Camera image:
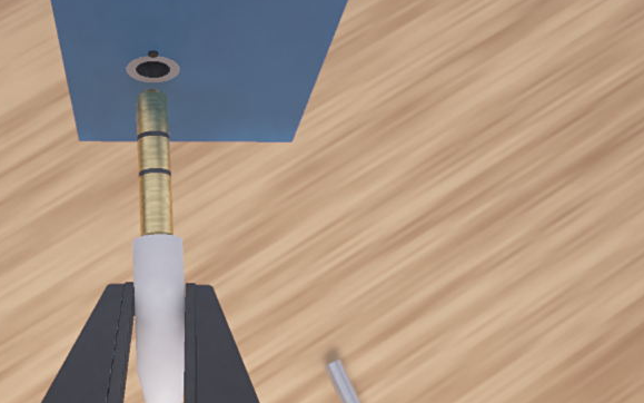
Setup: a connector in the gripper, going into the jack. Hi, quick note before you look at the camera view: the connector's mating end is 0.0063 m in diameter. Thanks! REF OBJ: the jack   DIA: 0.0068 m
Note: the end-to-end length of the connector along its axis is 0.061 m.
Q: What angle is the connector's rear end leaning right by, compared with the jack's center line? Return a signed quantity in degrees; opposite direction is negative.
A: +2
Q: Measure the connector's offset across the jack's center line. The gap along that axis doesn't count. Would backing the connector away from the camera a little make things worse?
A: Yes
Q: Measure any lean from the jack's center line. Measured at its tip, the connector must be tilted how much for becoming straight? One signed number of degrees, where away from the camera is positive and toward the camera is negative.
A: +3°
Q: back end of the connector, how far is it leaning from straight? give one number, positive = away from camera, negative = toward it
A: +3°
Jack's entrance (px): (153, 69)
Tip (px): (151, 93)
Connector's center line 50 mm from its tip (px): (161, 345)
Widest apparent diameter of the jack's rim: 35 px
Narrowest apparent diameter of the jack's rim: 17 px
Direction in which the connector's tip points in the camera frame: [-0.04, -0.98, 0.19]
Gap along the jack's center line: 3.0 mm
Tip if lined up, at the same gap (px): (153, 83)
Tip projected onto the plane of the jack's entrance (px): (151, 80)
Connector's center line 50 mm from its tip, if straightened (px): (152, 343)
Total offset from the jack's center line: 4.3 mm
